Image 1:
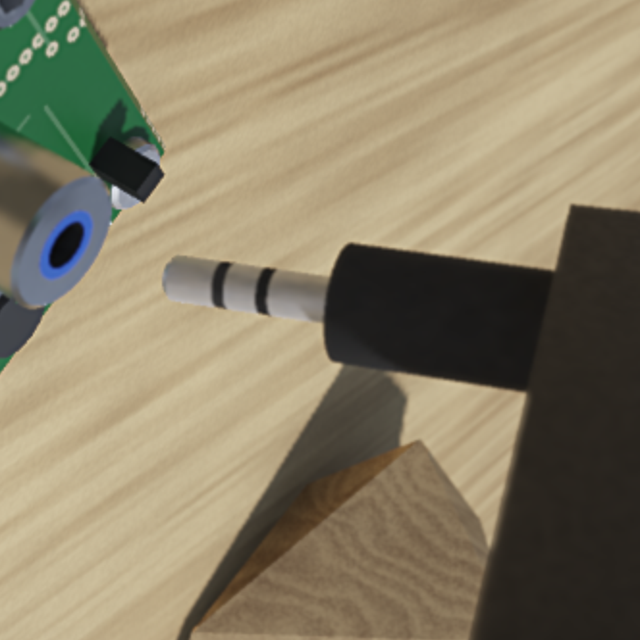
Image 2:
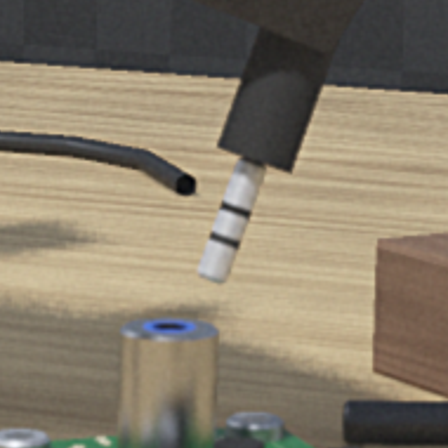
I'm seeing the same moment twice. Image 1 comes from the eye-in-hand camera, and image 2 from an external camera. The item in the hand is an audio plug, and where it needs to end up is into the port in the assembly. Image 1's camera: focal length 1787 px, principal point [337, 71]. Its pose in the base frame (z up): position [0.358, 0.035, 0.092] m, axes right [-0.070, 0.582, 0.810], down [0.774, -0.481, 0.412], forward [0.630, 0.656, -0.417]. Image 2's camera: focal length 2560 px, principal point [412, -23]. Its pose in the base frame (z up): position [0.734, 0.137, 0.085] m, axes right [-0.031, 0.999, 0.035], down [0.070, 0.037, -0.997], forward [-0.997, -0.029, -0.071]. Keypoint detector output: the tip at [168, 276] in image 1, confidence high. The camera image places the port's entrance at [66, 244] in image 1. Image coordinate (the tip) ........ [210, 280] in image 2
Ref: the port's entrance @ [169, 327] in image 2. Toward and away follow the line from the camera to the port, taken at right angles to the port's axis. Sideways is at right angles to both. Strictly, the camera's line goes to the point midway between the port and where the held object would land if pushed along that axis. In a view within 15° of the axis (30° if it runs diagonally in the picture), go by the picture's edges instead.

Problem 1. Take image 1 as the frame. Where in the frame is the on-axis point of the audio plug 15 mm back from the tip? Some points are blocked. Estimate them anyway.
[356, 304]
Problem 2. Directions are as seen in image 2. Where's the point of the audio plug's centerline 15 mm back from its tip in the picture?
[256, 152]
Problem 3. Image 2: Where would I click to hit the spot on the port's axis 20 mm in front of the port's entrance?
[174, 148]
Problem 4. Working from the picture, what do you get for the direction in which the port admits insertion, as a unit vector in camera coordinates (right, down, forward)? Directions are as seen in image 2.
[-0.04, 1.00, 0.07]
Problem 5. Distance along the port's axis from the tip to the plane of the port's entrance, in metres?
0.0060 m
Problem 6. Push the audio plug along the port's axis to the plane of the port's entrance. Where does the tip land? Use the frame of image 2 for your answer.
[208, 334]
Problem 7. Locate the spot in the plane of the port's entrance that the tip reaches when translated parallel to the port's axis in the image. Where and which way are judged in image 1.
[108, 241]
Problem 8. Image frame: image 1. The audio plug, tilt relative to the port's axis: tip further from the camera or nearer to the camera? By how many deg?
nearer, 2°
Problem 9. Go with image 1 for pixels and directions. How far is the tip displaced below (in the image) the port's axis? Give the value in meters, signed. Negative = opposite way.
-0.0019
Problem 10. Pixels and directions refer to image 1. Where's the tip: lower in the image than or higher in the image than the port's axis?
higher
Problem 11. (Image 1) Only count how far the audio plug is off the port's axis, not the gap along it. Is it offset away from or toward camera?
Away
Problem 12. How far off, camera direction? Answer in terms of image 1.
5.4 mm too far from the camera.
